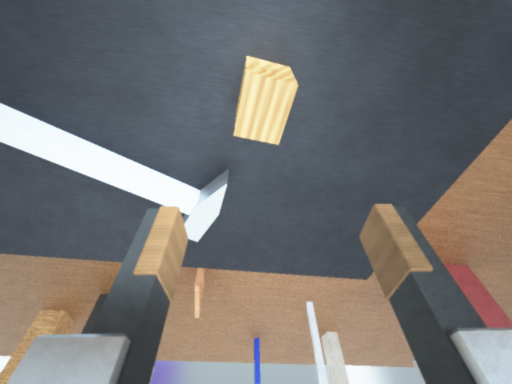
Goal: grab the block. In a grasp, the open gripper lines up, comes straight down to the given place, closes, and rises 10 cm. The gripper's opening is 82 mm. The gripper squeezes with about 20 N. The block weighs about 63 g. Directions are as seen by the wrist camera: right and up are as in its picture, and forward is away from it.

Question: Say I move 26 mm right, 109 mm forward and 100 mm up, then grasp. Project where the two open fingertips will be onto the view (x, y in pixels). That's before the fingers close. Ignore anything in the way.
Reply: (249, 97) and (338, 97)

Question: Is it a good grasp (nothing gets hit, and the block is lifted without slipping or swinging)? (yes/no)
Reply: no

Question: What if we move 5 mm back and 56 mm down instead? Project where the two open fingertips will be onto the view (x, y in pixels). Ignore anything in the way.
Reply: (181, 354) and (370, 350)

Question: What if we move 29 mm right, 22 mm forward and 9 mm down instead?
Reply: (250, 234) and (400, 232)
